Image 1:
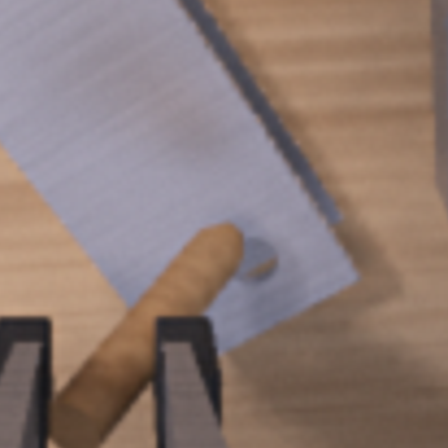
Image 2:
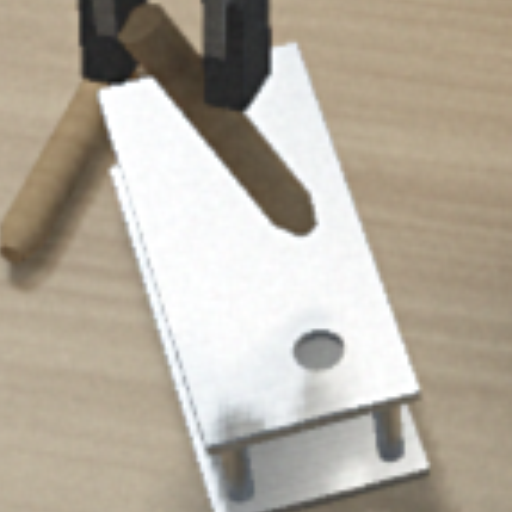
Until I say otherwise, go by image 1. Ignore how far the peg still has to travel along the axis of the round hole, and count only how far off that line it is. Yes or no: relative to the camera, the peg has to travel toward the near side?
No

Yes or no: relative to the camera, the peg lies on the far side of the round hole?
No

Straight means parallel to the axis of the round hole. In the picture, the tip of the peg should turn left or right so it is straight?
left

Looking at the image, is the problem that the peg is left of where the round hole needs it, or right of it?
It's left of it.

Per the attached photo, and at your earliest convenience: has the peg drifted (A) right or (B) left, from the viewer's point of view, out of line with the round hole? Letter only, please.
B
